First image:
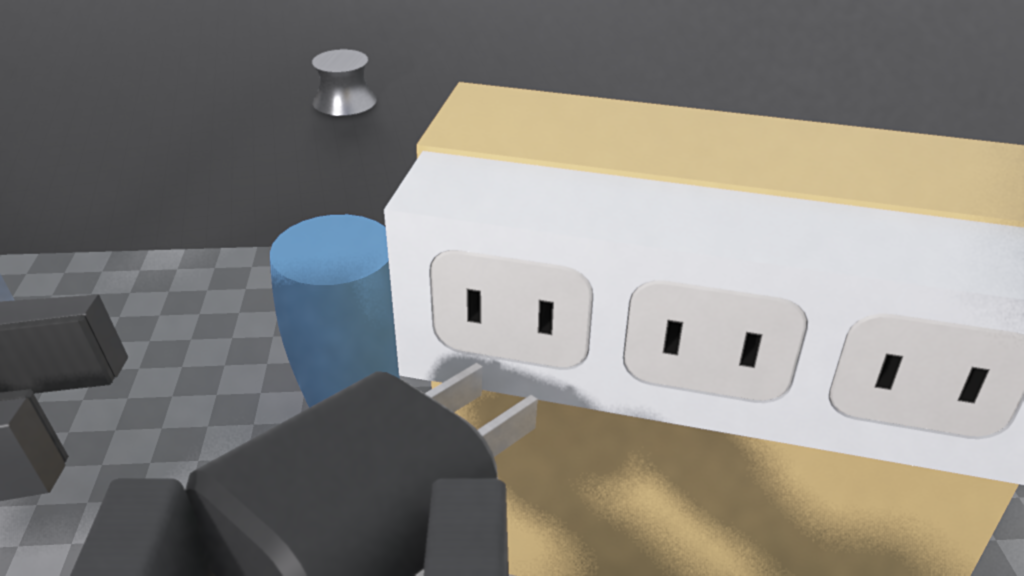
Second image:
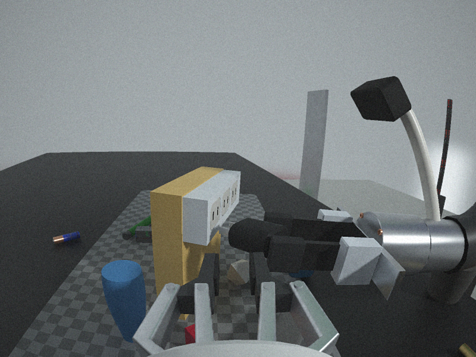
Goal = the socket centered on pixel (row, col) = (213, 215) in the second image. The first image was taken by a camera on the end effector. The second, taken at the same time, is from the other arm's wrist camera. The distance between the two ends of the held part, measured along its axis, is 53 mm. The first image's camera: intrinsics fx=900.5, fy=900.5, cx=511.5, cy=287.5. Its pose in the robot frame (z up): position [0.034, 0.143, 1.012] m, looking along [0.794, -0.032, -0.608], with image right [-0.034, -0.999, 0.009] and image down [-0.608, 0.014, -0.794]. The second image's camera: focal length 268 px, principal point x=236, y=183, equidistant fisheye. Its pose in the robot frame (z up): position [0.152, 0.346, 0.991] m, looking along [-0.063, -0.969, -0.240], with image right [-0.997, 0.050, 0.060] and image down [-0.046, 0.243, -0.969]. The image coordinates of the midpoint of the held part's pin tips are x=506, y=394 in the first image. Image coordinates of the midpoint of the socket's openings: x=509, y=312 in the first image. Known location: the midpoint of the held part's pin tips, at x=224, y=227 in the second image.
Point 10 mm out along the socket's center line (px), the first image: x=495, y=349
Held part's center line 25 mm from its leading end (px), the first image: x=398, y=463
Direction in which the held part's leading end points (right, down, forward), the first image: [0.67, -0.36, 0.65]
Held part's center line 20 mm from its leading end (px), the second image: x=242, y=232
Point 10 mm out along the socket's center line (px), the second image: x=227, y=215
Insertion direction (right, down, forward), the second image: [-0.97, -0.11, 0.20]
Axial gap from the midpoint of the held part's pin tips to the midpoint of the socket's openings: 8 mm
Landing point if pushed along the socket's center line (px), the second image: x=215, y=226
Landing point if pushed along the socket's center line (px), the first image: x=517, y=364
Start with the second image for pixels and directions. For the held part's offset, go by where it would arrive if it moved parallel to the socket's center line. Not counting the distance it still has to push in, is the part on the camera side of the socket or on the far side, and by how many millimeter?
On the far side, 6 mm.
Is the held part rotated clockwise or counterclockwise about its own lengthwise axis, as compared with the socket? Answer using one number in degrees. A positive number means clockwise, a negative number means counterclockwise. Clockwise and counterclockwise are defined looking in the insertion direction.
-1
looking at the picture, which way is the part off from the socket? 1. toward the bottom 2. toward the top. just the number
1
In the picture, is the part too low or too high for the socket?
It's too low in the picture.
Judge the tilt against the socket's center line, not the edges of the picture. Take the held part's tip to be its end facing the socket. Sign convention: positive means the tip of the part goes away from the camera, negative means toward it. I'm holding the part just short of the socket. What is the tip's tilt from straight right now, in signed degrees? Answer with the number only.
29
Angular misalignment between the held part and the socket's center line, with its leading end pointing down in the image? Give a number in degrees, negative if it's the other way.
-5
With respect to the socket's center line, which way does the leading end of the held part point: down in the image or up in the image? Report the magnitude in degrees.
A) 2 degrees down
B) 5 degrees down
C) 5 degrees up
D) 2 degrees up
C
